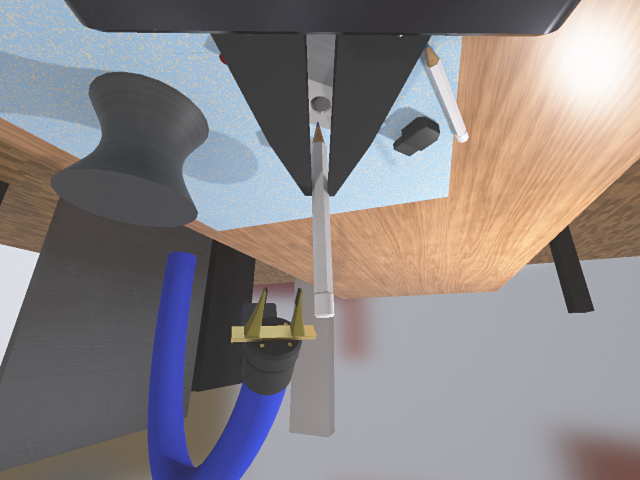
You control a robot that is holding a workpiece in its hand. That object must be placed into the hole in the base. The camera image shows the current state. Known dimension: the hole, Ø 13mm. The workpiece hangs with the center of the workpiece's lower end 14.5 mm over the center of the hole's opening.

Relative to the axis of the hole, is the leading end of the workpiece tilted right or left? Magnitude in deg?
Left, 2.1°
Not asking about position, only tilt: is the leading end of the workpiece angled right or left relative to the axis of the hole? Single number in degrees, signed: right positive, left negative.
-2.1
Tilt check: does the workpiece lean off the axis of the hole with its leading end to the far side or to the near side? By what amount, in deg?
Near side, 1.0°
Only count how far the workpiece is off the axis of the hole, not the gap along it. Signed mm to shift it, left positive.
-1.2 mm
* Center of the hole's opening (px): [319, 105]
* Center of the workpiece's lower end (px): [317, 122]
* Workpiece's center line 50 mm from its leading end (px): [320, 193]
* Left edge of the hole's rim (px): [309, 105]
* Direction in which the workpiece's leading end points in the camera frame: [-0.03, -0.95, 0.32]
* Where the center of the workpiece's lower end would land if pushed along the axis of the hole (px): [318, 104]
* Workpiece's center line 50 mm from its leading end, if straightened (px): [316, 192]
